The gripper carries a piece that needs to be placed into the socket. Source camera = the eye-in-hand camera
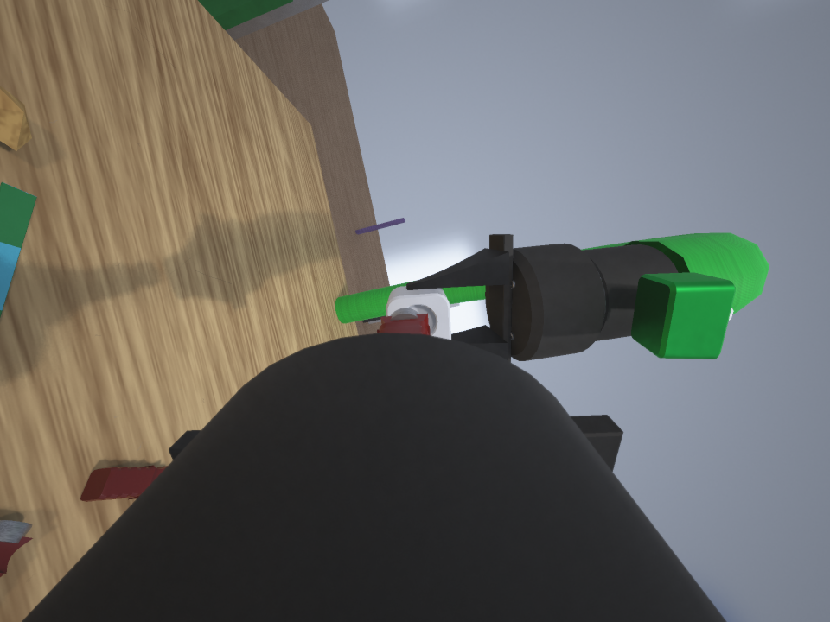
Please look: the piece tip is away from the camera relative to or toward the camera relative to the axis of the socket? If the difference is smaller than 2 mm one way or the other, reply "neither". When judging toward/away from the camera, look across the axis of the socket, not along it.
toward

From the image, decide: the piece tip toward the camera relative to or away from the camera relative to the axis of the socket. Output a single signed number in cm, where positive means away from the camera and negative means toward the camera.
-0.51

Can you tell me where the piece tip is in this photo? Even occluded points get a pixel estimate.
(405, 324)

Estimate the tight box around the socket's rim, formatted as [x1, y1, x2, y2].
[399, 305, 436, 340]

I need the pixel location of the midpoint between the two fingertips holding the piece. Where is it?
(404, 344)

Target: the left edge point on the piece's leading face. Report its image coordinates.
(388, 324)

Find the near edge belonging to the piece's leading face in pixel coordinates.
(405, 308)

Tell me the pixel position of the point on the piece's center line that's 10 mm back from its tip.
(405, 332)

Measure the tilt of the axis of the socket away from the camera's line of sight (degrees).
19

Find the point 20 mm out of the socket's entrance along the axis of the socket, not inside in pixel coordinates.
(418, 336)

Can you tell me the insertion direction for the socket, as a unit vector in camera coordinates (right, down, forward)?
[0.00, -0.28, 0.96]

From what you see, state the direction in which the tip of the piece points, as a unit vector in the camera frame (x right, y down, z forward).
[0.00, -0.33, 0.94]

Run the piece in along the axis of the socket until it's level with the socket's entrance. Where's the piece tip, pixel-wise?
(406, 314)
